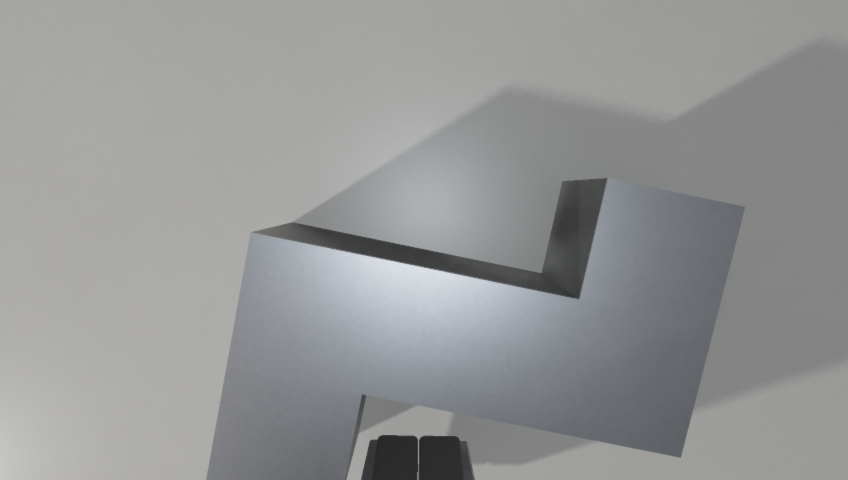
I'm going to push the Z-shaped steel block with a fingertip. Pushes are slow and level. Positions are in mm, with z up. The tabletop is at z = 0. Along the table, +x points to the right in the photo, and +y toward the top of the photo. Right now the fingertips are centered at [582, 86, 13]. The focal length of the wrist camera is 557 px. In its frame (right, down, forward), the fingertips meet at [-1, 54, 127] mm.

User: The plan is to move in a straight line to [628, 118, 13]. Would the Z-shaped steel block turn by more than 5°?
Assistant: Yes.
